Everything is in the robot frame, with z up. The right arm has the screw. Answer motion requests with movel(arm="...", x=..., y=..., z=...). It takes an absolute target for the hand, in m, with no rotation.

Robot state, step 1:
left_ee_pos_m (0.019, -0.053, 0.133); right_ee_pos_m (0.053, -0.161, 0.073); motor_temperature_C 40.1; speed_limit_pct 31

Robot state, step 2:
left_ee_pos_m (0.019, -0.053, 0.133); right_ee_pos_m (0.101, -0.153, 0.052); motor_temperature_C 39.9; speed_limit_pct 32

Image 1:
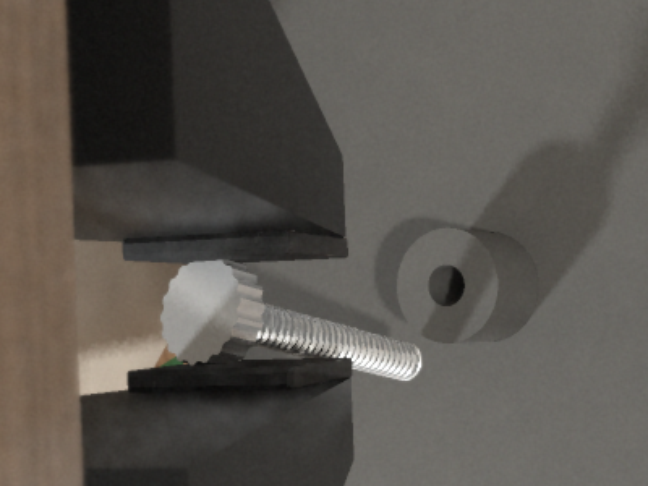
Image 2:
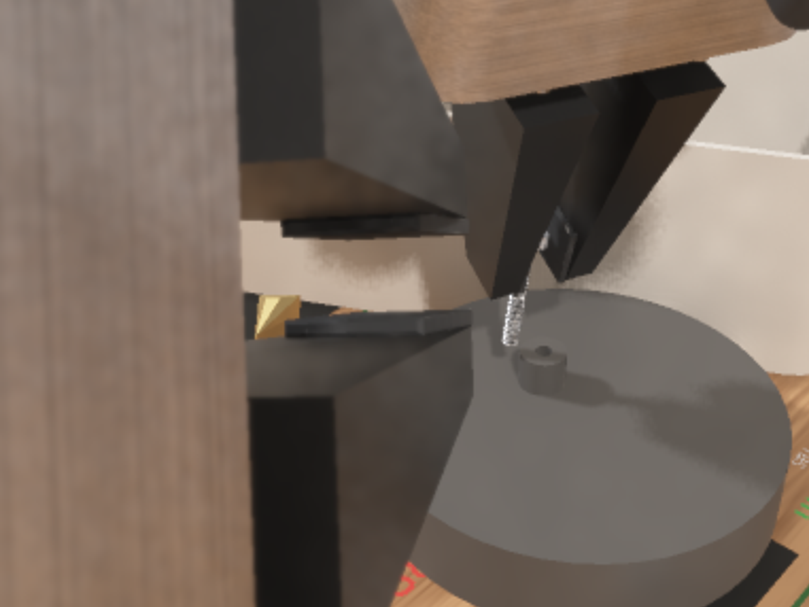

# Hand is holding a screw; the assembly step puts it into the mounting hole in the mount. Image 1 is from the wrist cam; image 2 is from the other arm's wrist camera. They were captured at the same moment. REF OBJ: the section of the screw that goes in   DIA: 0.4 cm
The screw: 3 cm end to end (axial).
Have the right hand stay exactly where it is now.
movel(arm="right", x=0.101, y=-0.153, z=0.052)
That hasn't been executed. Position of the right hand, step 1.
(0.053, -0.161, 0.073)
